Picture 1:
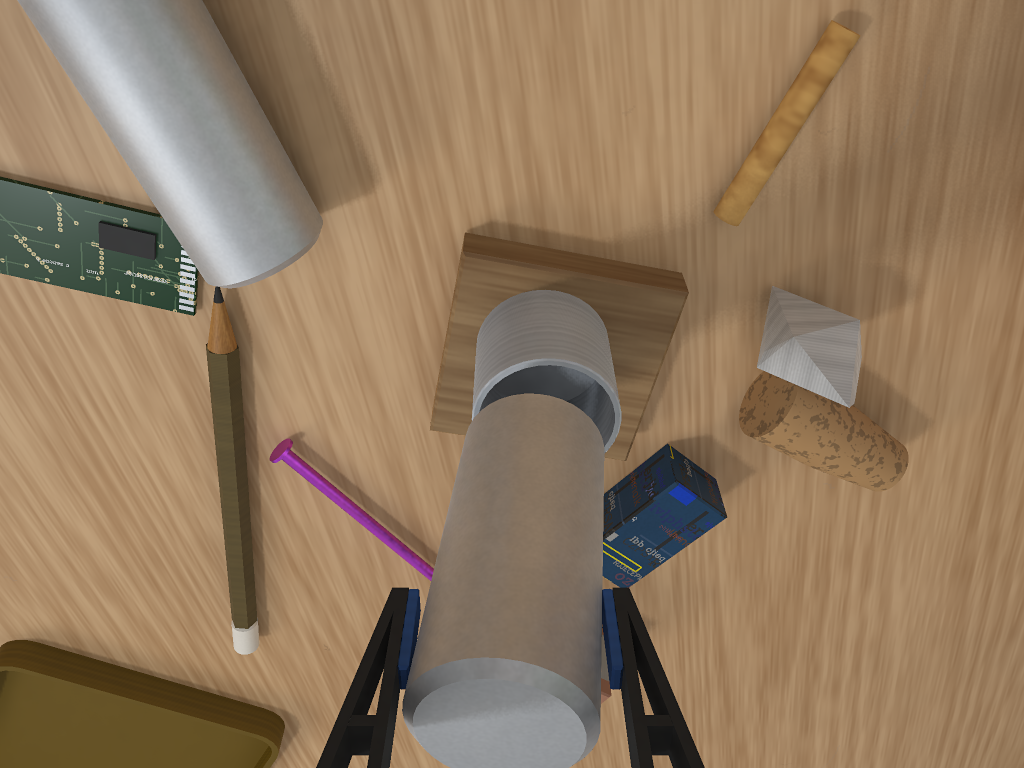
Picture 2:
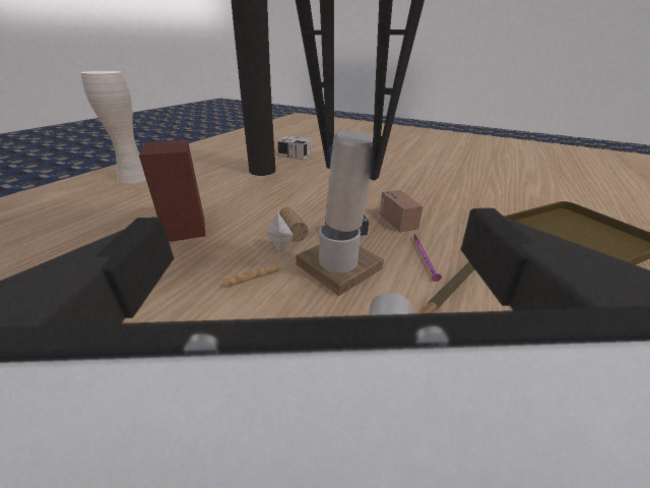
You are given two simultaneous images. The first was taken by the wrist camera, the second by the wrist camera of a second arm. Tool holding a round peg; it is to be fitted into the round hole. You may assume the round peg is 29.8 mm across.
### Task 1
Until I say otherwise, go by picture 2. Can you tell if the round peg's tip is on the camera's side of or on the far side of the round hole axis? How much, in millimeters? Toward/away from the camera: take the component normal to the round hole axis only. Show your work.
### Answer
Picture 2: tip at (343, 222), round hole at (339, 230)
Picture 1: tip at (534, 445), round hole at (546, 421)
Let g be the gap along the axis, d the offset away from picture 2's camera, and s the offset to the right in picture 2
s ≈ 2.3 mm
In picture 2 it looks 6.4 mm out along the axis: 0.87 g + 0.5 d = 6.4
In picture 1 it looks -2.8 mm across the axis (right is positive): 0.47 d - 0.88 s = -2.8
Solving: g = 8.3 mm, d = -1.7 mm
Final answer: Camera's side, 1.7 mm
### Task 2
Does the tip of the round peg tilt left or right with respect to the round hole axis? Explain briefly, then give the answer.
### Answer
Tip at (343, 222)
50 mm back along its center line: (352, 162)
If it were straight, that would be at (346, 160)
The difference has a component of 5.4 px right
At about 1.42 px/mm, that's 5.4 / 1.42 = 3.8 mm
Its tail end leans asin(3.8 / 50) = 4° that way, so its tip points left
Final answer: Left
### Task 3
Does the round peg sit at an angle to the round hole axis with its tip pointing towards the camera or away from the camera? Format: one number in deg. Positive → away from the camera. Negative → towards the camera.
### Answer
4
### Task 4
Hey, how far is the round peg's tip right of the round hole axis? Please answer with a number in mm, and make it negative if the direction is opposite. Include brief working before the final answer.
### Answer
Tip at (343, 222), round hole at (339, 230)
Gap along the axis ≈ 8.3 mm
Pushed straight in, it lands at (342, 231)
Its miss has a component of 2.9 px right
Scale that way ≈ 1.23 px/mm
Offset = 2.9 / 1.23 = 2.4 mm
Final answer: 2.4
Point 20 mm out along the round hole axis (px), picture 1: (550, 482)
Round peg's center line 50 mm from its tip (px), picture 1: (511, 633)
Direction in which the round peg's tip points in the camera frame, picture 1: [0.10, -0.57, 0.82]
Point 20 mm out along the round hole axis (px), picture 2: (341, 208)
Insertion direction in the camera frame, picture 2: [-0.02, 0.84, 0.54]
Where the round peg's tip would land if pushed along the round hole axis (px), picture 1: (534, 421)
